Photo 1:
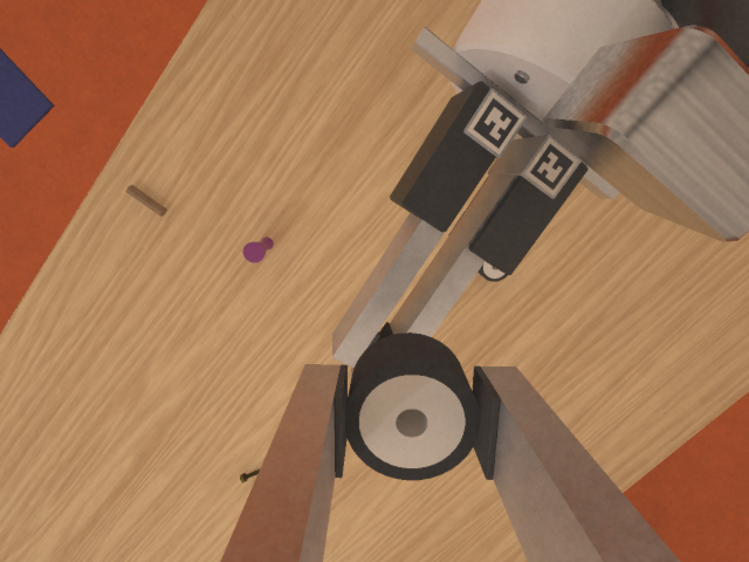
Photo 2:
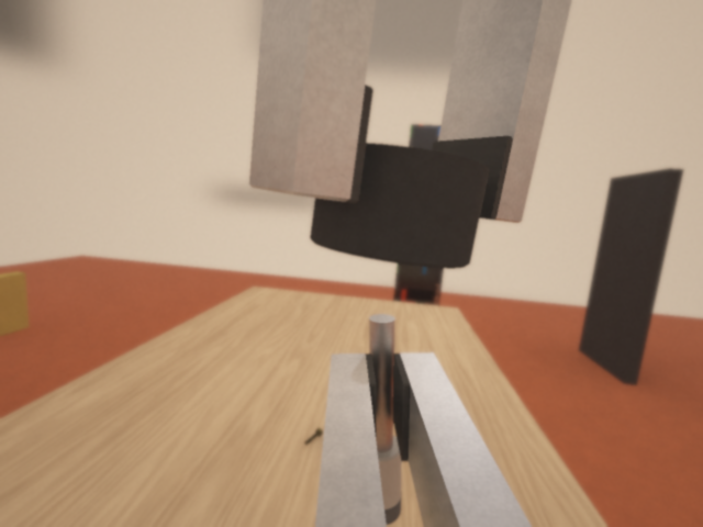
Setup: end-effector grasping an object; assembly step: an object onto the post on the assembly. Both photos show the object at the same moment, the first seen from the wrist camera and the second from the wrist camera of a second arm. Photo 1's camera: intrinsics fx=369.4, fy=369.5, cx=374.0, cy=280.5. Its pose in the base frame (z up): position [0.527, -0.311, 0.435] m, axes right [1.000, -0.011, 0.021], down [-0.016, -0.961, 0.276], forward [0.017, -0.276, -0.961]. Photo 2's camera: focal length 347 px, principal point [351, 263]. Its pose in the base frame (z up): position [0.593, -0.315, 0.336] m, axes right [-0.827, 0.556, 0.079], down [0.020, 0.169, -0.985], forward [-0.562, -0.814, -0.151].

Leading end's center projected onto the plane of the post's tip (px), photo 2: [386, 348]
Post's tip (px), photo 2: [382, 318]
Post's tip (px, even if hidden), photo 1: [362, 392]
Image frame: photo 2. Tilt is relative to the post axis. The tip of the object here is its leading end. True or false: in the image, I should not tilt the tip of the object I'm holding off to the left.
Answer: True
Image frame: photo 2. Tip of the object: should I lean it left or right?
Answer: Right.
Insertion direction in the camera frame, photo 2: [0.01, 0.98, 0.18]
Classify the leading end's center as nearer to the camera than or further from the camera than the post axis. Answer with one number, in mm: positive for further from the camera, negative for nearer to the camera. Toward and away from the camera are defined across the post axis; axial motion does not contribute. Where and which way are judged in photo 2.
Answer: -22.6
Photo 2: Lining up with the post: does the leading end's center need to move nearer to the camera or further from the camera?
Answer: Further
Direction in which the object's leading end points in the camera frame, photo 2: [-0.15, 0.98, 0.16]
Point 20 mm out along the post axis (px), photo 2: [382, 255]
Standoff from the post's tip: 24.4 mm
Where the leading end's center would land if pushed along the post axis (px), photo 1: [395, 349]
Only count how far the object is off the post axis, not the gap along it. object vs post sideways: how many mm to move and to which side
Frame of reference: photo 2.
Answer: 1.3 mm, left
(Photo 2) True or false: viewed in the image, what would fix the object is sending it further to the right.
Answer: False
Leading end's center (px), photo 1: [407, 384]
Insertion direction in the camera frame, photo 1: [-0.11, -0.30, 0.95]
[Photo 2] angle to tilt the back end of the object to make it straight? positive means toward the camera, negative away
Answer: +2°
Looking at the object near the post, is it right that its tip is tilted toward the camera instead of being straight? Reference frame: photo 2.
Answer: Yes
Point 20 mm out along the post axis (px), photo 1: [367, 425]
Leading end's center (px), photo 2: [387, 251]
